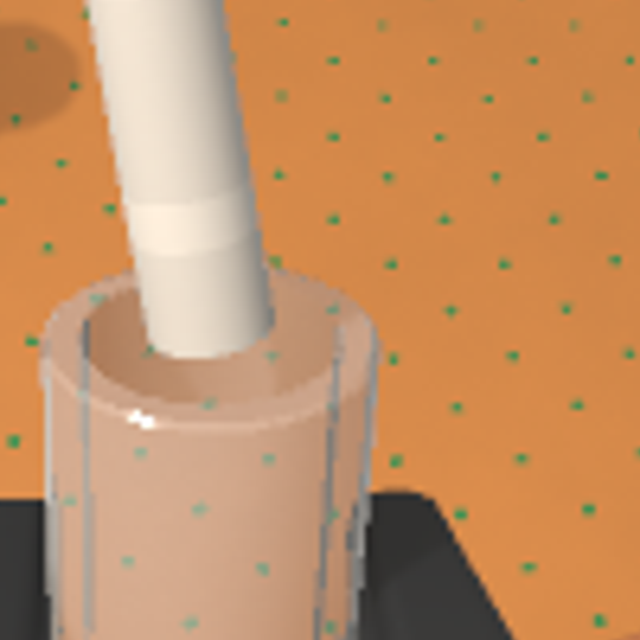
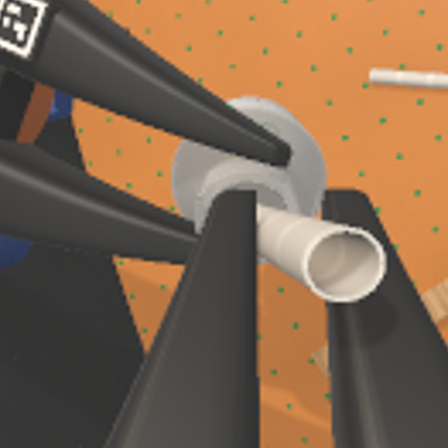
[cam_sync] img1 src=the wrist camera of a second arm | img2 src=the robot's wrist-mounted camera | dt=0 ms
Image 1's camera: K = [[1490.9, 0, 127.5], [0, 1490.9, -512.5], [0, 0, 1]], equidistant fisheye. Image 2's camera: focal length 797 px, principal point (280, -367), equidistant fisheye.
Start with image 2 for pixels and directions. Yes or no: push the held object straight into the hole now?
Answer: No. Swing the held object's back end 7 degrees left and 8 degrees down in the image, pivoting on its tip. Then guide it straight in.
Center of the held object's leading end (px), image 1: (211, 328)
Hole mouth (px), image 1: (211, 335)
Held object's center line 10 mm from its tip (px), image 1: (187, 190)
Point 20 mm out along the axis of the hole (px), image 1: (216, 59)
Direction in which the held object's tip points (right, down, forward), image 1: [0.16, 0.98, -0.10]
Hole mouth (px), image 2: (247, 219)
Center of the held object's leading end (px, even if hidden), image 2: (240, 218)
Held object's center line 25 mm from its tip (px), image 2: (255, 225)
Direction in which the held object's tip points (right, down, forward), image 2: [-0.15, 0.62, 0.77]
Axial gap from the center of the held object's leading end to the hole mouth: 1.5 mm
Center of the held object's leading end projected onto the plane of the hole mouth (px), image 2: (240, 216)
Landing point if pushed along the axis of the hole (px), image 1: (211, 348)
